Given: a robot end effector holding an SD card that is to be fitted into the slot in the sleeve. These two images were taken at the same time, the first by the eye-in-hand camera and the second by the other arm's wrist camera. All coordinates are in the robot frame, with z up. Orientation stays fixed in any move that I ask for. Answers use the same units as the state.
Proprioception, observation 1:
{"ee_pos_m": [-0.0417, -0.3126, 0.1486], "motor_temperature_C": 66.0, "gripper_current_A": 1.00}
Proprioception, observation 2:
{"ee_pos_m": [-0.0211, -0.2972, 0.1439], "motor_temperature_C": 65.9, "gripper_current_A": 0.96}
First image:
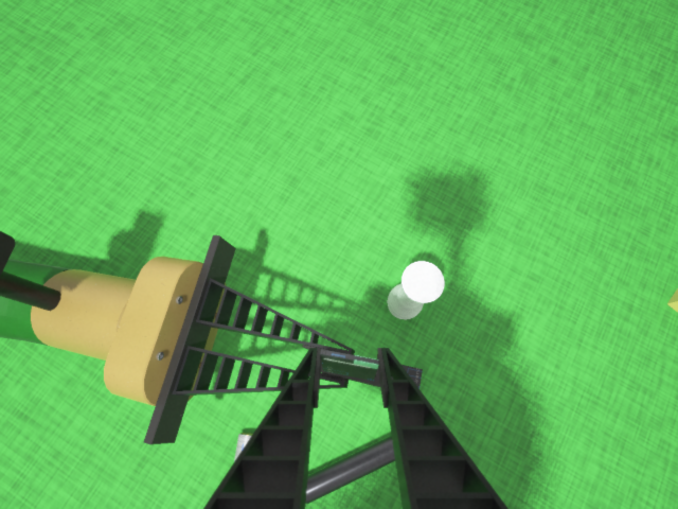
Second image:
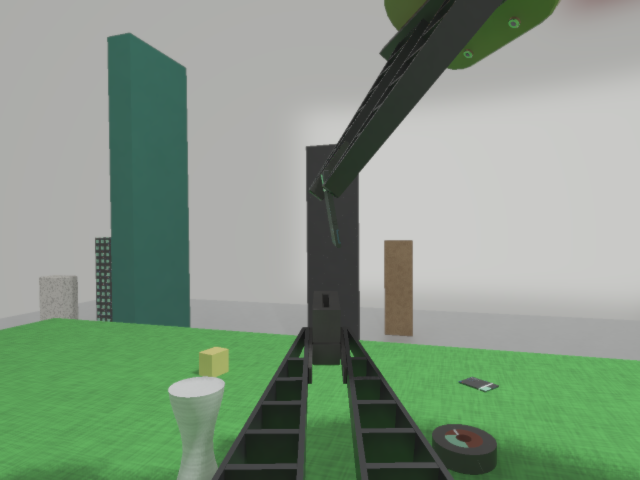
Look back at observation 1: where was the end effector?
[-0.0417, -0.3126, 0.1486]
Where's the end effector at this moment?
[-0.0211, -0.2972, 0.1439]
